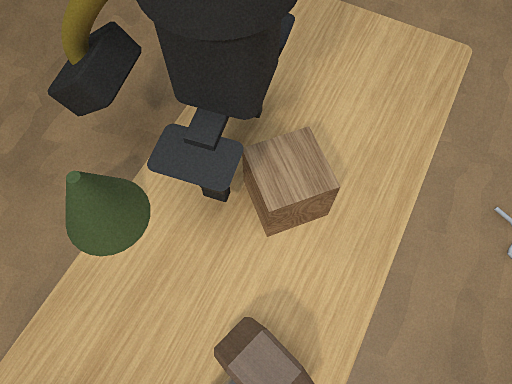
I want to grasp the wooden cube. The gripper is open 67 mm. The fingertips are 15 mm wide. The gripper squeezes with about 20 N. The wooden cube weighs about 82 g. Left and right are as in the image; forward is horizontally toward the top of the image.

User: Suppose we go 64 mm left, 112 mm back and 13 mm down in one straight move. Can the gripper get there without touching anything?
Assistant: Yes.
